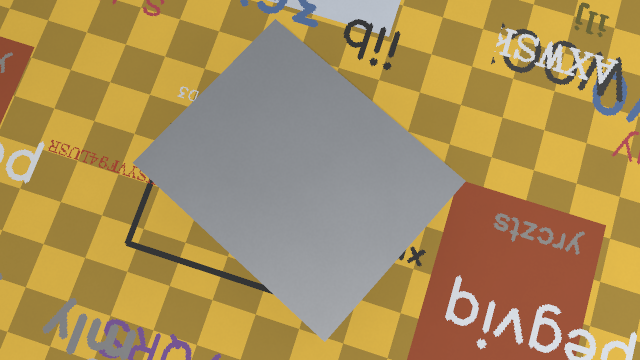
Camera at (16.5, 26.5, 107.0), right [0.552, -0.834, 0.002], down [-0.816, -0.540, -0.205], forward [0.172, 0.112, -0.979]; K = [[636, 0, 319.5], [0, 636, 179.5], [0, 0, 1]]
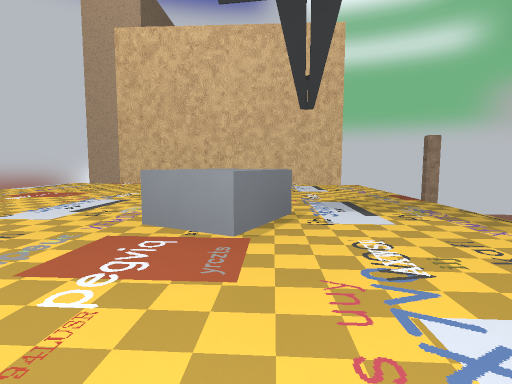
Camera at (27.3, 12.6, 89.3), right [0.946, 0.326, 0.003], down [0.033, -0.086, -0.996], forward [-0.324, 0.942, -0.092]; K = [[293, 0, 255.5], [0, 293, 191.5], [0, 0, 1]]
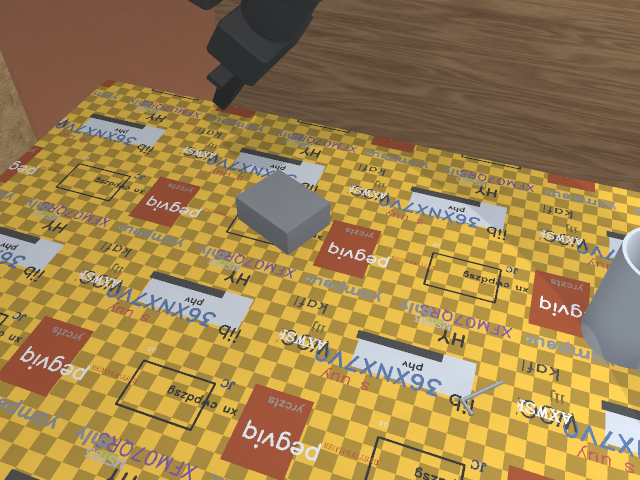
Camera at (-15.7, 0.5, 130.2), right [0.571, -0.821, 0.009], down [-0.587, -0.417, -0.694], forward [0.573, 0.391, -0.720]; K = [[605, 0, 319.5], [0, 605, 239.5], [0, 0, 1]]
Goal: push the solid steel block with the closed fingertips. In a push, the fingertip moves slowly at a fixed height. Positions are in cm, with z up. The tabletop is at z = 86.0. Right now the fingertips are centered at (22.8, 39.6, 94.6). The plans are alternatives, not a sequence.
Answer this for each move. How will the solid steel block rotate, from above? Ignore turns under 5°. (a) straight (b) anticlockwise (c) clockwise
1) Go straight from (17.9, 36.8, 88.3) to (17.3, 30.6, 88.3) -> b
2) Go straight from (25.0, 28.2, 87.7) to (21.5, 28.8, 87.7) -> a
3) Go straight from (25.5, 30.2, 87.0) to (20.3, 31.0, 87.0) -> b
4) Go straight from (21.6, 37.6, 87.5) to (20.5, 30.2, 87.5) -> c
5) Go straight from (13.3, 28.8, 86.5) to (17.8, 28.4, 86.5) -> b
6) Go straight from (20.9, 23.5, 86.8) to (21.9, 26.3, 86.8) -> b
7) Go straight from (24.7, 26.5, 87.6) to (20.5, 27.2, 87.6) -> c
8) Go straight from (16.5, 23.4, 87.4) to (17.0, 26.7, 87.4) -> c
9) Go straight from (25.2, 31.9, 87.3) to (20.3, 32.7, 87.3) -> b
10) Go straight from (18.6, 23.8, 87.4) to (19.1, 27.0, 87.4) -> a
